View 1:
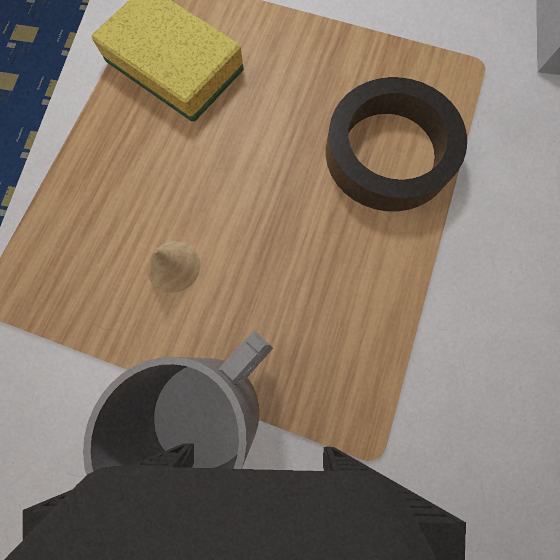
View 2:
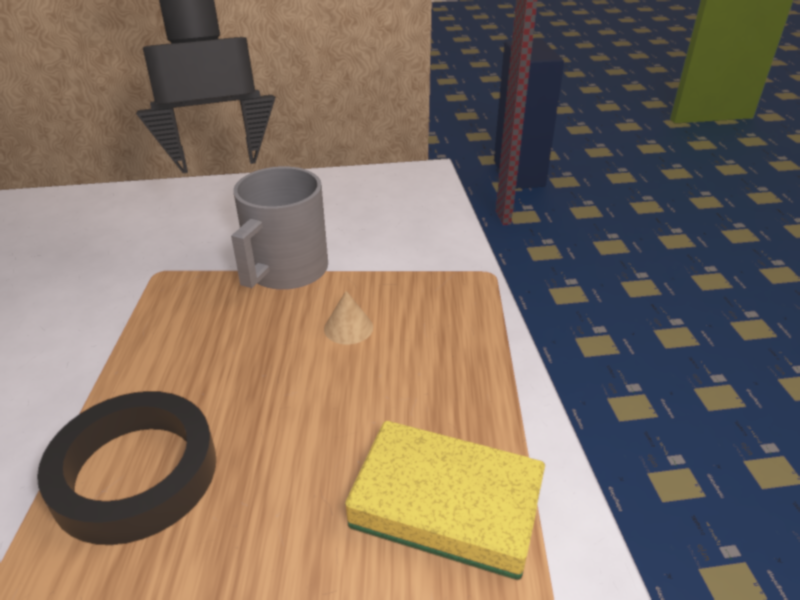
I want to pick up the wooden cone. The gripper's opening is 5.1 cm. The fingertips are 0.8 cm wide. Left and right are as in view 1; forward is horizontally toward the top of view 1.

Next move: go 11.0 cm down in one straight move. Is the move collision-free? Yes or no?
No
